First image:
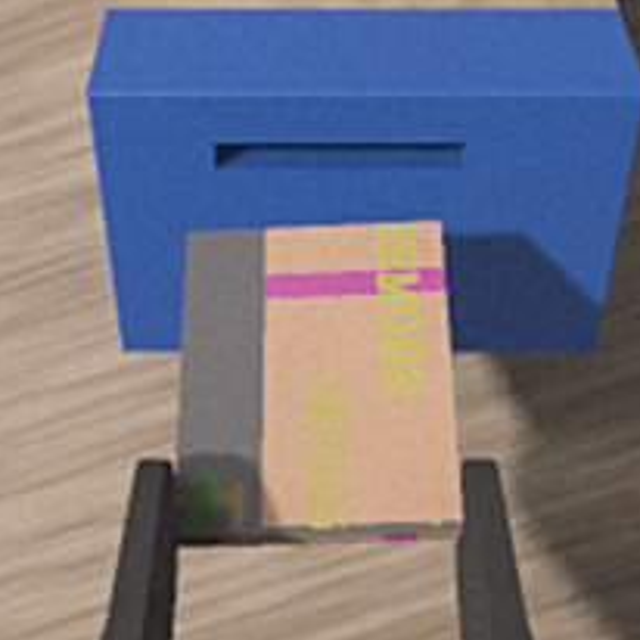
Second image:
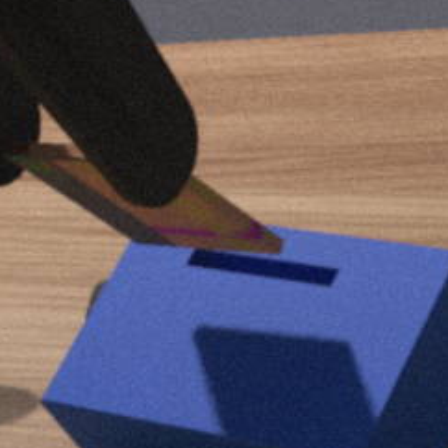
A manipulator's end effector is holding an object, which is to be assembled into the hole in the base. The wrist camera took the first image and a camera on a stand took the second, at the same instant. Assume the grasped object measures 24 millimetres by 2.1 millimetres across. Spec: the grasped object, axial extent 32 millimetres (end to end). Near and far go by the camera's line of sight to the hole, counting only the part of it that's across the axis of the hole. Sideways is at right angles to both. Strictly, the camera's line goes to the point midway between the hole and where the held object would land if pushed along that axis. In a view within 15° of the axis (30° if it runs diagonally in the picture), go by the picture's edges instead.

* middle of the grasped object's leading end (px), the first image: (314, 232)
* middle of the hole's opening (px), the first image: (339, 156)
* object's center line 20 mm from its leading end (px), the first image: (315, 413)
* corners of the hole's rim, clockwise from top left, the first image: (213, 143), (466, 143), (463, 169), (214, 169)
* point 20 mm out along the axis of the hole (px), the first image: (342, 283)
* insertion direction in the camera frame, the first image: [0.00, -0.68, 0.73]
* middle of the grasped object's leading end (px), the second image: (210, 242)
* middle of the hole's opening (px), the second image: (261, 267)
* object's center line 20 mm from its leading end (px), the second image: (129, 187)
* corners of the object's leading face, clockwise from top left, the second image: (141, 230), (285, 240), (281, 255), (137, 244)
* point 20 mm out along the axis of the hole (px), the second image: (197, 178)
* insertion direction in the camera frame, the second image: [0.44, 0.63, 0.64]
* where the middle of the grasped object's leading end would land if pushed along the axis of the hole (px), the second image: (238, 280)
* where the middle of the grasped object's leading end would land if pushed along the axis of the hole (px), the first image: (314, 179)

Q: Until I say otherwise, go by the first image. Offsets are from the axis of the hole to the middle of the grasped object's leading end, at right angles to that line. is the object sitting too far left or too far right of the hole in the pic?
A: too far left

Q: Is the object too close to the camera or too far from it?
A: Too far

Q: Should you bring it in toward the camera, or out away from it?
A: In toward the camera

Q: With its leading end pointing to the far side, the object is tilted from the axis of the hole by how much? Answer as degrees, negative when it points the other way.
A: -15

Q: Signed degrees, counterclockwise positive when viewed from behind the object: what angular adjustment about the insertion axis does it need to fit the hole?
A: -3

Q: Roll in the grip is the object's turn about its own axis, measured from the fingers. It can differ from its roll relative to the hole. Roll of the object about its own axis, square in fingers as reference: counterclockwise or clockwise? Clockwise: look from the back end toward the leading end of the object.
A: counterclockwise

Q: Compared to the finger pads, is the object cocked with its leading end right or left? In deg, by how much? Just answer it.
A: 1° left

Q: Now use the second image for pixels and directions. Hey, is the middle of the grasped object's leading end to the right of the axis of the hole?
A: no

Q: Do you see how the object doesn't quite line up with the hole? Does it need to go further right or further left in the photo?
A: It needs to go further right.
